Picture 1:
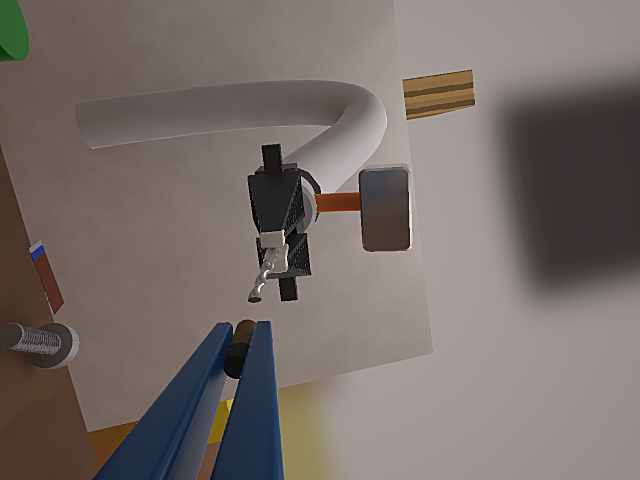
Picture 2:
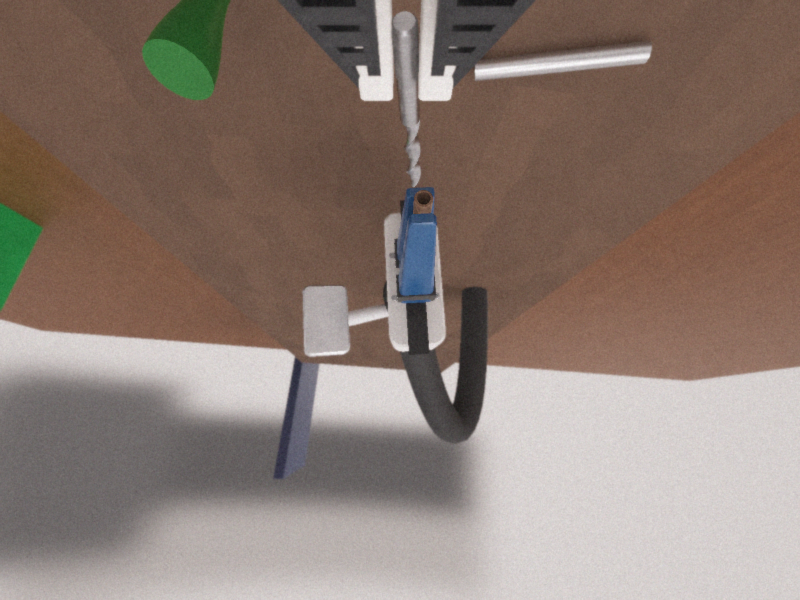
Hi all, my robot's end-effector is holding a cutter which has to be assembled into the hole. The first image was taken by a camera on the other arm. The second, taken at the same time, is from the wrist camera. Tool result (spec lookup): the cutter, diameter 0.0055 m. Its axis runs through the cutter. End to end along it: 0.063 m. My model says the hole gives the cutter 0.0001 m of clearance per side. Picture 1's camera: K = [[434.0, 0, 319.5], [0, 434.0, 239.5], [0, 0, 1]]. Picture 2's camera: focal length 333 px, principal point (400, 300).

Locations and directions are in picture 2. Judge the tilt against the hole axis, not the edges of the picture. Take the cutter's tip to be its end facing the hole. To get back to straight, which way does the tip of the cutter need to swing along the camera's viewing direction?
Toward the camera
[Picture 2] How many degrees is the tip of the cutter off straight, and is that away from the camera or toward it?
4°, away from the camera
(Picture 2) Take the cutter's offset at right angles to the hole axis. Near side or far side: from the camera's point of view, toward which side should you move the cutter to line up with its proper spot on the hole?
Far side
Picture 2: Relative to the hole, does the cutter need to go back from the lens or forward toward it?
Back from the lens, 1.5 mm.
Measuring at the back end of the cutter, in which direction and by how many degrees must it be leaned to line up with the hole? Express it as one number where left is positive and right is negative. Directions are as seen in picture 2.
-3°
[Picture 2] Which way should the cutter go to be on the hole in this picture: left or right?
right
